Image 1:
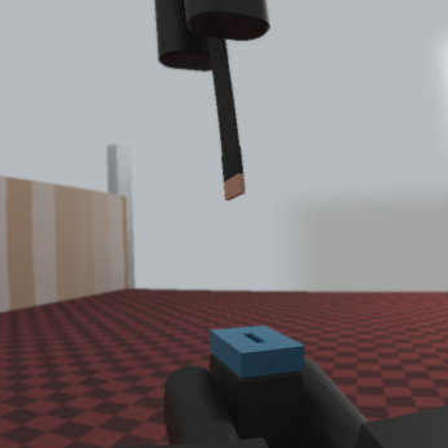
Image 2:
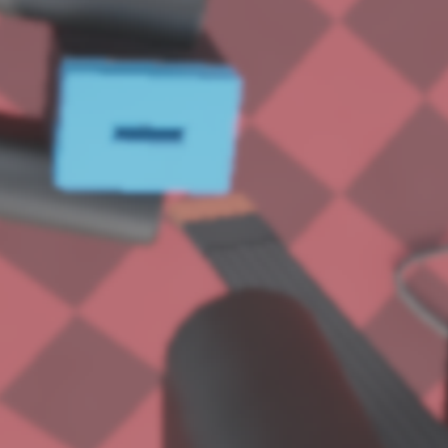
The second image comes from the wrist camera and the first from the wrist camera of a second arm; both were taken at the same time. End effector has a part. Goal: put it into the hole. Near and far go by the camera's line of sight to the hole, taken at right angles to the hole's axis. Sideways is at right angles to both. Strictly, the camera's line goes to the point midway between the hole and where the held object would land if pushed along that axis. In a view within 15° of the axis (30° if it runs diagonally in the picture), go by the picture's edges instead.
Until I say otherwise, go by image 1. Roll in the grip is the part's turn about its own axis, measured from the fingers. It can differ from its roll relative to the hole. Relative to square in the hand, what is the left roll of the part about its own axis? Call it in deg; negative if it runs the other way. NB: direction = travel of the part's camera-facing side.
0

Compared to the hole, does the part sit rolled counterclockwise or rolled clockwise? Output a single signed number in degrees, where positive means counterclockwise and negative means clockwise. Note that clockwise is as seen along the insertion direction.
6

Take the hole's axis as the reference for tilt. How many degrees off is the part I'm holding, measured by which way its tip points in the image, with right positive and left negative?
3°

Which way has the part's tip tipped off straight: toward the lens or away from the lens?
Toward the lens, by 8°.
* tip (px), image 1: (234, 196)
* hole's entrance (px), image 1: (254, 337)
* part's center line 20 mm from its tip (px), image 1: (225, 108)
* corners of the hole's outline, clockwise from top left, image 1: (243, 333), (251, 333), (266, 341), (257, 342)
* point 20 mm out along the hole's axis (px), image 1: (254, 243)
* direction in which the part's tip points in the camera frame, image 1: [0.04, 1.00, -0.07]
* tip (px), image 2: (205, 204)
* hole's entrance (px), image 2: (148, 134)
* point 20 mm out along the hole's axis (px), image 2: (177, 202)
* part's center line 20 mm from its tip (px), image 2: (283, 299)
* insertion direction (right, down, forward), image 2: [-0.05, -0.22, 0.98]
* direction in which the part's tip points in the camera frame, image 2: [-0.19, -0.23, 0.96]
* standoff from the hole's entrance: 30 mm
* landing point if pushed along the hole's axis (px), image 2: (157, 101)
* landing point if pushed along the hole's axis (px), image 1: (236, 338)

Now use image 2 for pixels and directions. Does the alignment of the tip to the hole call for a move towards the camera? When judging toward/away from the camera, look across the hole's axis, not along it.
no

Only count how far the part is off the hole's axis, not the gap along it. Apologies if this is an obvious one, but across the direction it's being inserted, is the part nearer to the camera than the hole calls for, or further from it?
nearer

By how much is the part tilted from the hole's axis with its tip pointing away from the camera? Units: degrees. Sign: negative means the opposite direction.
-4

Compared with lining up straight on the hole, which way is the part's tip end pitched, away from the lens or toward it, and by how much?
Toward the lens, 4°
